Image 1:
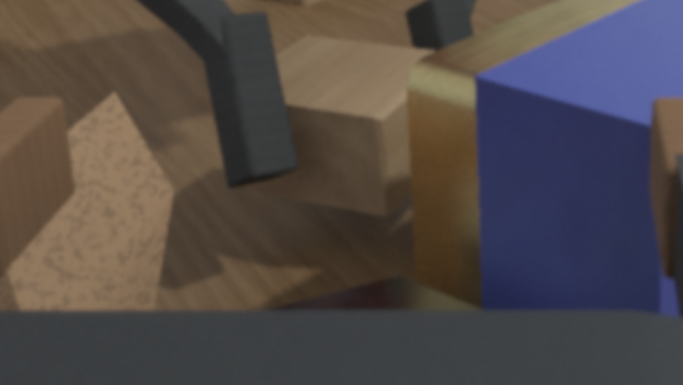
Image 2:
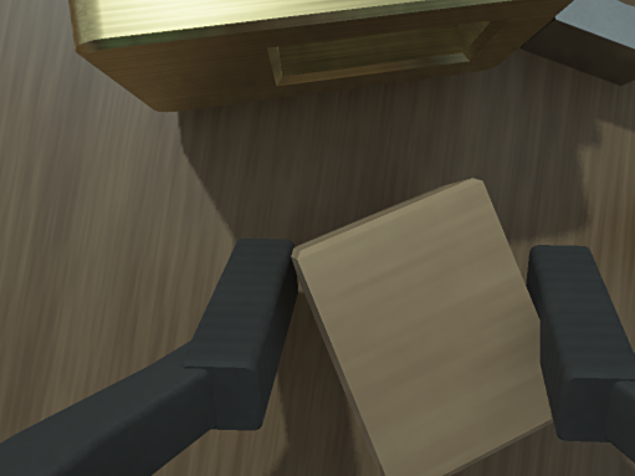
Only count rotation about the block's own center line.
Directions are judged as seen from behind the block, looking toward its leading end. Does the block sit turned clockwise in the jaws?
yes
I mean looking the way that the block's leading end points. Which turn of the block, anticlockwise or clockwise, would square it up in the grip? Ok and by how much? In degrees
anticlockwise, 14.6°
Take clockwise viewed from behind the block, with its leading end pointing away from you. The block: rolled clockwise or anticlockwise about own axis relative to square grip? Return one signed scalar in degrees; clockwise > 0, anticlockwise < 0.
14.6
